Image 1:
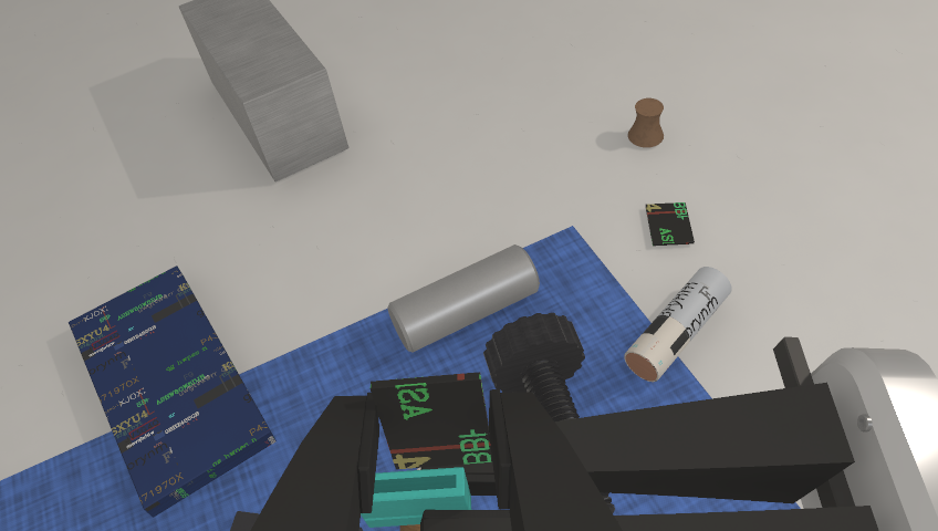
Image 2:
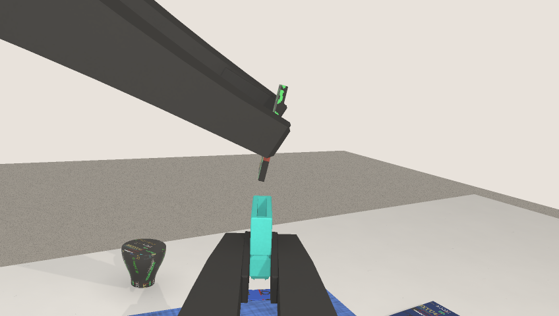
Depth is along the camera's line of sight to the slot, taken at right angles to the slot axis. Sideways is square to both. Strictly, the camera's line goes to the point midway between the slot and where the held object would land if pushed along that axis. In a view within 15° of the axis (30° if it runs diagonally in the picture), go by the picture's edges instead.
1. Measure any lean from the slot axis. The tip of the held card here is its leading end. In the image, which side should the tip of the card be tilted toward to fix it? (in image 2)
Right

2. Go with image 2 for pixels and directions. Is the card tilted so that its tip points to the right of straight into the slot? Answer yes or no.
no

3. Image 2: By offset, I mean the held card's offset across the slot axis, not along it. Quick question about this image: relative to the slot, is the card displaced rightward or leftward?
It's displaced leftward.

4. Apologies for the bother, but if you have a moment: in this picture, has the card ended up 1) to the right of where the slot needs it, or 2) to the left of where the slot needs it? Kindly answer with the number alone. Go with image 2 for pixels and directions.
2

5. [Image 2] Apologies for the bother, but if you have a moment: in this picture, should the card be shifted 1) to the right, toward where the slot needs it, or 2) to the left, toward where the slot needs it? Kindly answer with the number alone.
1

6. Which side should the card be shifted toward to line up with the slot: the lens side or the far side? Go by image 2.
the far side
